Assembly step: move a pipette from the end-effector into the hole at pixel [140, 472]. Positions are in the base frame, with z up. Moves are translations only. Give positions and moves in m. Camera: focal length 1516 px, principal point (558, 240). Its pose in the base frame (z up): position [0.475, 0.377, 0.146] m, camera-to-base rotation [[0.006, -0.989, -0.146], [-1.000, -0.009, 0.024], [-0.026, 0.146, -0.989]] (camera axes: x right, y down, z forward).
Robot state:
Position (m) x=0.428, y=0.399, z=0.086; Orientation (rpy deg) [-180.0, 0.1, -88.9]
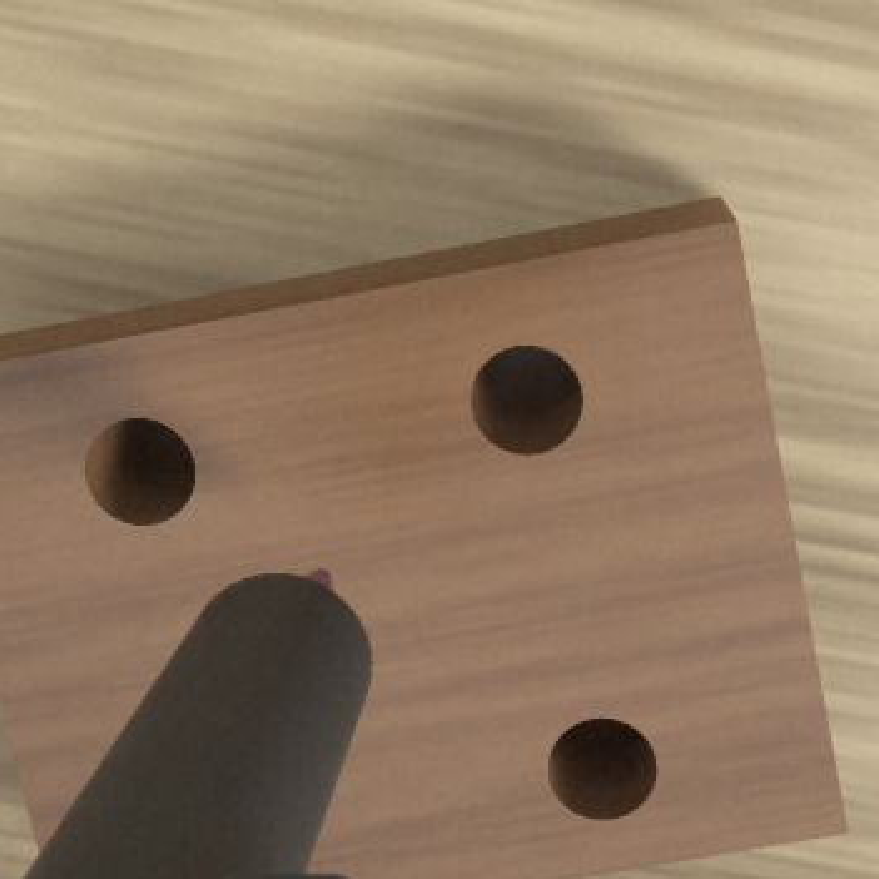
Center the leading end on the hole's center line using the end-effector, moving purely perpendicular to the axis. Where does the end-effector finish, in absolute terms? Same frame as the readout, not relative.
x=0.434, y=0.417, z=0.086
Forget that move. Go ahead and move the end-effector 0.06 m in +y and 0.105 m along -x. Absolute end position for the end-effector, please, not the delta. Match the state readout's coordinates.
x=0.323, y=0.459, z=0.086
